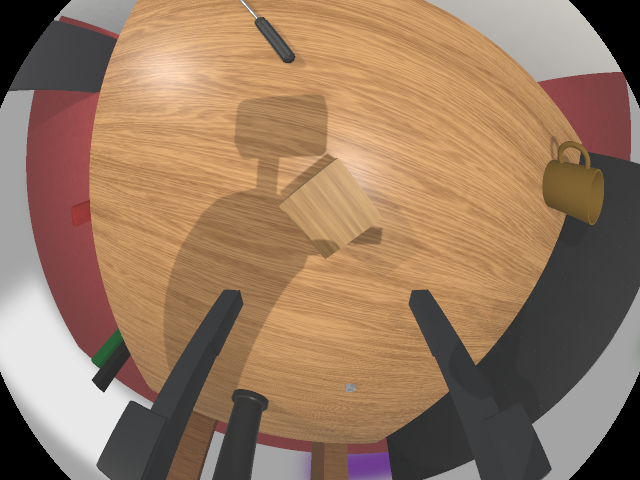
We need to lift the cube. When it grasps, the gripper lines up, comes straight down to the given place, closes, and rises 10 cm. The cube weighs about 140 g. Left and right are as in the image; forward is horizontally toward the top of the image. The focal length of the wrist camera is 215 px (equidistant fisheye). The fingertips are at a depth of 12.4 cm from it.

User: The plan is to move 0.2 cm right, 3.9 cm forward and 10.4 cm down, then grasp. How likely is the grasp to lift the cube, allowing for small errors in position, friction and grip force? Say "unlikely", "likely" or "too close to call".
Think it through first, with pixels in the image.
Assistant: Open fingertips: (275, 201) and (380, 201)
Their height above the table: 2.5 cm
Way in: clear.
The fingers overlap it by 3.7 cm from their tips.
Width at the pads: 8.3 cm
Once gripped, the pads press on it about 15° from head-on.
Weight: about 140 g
Center of mass: (330, 203), 0.5 cm horizontally from the middle of where it's gripped
The pads can hold that.
Answer: likely

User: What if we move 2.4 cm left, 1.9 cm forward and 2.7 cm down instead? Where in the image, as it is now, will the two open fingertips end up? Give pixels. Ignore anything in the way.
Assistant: (220, 251) and (369, 251)

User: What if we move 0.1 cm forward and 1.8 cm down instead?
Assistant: (250, 281) and (401, 281)
